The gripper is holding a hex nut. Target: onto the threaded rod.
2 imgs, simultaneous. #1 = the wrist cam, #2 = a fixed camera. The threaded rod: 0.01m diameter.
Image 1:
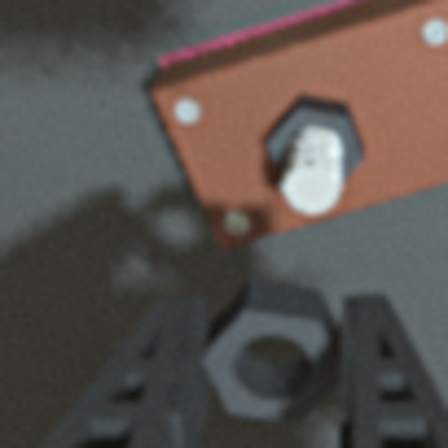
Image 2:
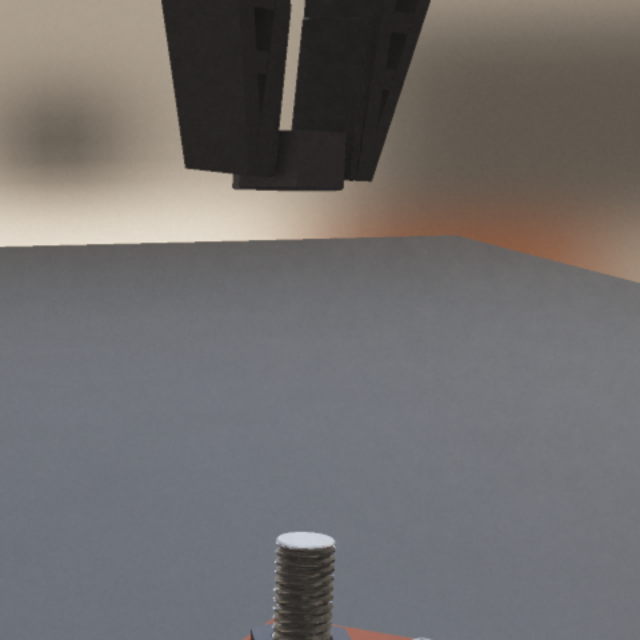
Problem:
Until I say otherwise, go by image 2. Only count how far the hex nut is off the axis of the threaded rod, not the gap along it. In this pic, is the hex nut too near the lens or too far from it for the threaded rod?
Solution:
Too far
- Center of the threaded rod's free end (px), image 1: (311, 189)
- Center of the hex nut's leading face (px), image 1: (277, 333)
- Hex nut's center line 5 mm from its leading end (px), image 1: (275, 353)
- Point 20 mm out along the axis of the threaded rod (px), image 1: (306, 242)
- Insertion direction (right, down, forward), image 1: [0.00, -0.47, 0.88]
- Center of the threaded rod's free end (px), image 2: (305, 539)
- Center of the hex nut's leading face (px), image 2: (286, 190)
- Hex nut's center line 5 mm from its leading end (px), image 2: (287, 156)
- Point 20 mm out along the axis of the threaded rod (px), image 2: (310, 417)
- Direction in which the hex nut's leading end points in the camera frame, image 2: [-0.02, 0.98, 0.20]
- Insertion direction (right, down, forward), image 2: [-0.02, 0.98, 0.20]
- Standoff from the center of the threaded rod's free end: 55.4 mm
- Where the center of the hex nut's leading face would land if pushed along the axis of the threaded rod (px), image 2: (274, 535)
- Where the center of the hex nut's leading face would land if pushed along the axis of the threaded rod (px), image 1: (298, 165)
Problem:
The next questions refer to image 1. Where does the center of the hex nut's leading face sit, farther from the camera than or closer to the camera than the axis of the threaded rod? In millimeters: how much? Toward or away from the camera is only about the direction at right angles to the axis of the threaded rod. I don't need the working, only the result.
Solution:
Closer, 4.5 mm
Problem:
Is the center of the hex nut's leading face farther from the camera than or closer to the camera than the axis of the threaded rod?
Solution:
Closer
